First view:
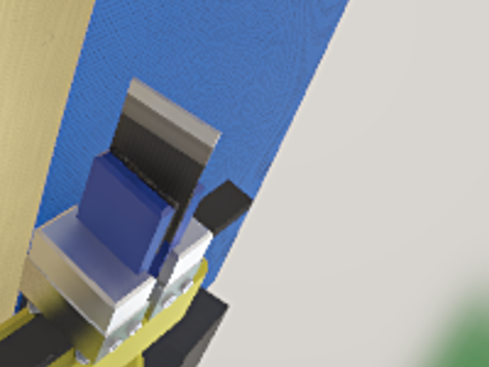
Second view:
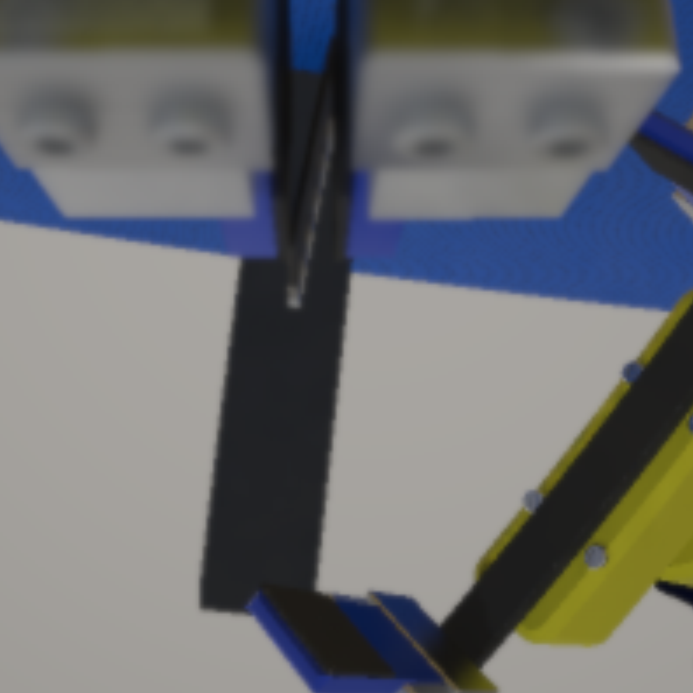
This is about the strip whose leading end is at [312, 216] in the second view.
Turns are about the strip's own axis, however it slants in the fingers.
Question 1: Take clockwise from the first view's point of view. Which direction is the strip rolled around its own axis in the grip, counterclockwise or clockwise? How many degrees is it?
Counterclockwise, 11°
